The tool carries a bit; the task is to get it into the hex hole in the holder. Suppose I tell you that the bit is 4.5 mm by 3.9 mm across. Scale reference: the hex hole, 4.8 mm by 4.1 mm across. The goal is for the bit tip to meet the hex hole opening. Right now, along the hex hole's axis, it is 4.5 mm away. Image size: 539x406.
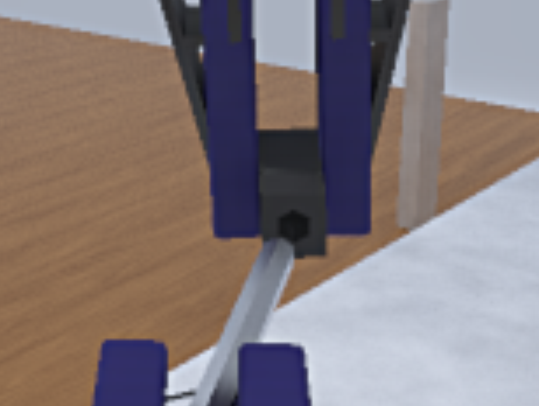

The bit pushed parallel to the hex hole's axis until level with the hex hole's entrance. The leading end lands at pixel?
(278, 235)
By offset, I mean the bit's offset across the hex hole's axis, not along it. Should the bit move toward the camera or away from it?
toward
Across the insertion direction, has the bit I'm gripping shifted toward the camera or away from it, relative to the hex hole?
It has shifted away from the camera.
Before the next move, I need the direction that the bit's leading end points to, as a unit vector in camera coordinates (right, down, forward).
[0.27, -0.29, 0.92]
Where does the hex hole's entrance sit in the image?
(293, 226)
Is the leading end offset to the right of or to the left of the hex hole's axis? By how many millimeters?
2.1 mm left
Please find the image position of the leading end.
(279, 252)
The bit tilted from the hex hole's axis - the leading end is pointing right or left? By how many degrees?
13° right
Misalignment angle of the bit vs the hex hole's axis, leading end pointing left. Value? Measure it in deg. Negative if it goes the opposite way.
-13
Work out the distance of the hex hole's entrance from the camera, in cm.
16.9 cm
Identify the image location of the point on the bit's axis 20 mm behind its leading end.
(244, 334)
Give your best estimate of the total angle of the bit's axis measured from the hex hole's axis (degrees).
13
